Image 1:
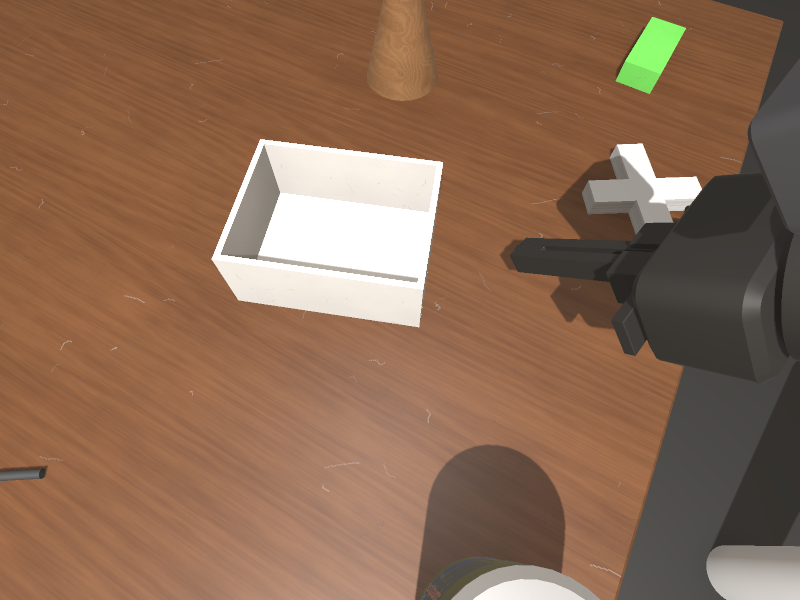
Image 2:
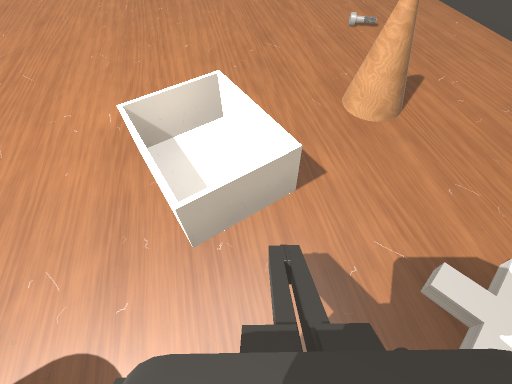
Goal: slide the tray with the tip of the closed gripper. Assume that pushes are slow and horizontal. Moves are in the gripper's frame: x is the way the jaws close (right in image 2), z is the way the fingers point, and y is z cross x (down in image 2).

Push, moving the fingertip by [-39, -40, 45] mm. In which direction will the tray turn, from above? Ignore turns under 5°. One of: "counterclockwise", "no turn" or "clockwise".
no turn

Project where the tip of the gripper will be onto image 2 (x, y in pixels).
[223, 178]

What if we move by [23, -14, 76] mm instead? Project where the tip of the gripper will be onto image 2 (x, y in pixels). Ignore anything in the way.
[302, 201]

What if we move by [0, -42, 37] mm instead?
[278, 176]

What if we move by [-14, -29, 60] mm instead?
[258, 189]

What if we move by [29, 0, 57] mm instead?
[313, 224]

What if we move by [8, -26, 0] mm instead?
[296, 212]
